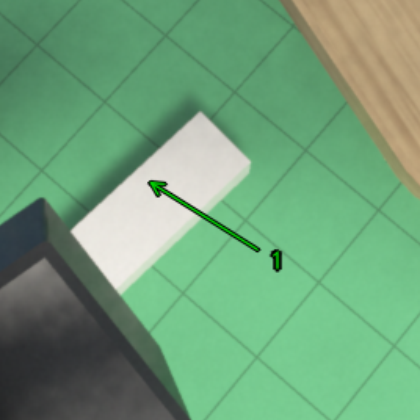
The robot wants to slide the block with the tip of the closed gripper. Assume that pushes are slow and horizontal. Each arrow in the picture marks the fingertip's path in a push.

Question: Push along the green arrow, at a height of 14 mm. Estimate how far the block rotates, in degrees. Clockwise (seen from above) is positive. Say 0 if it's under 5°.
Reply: -25
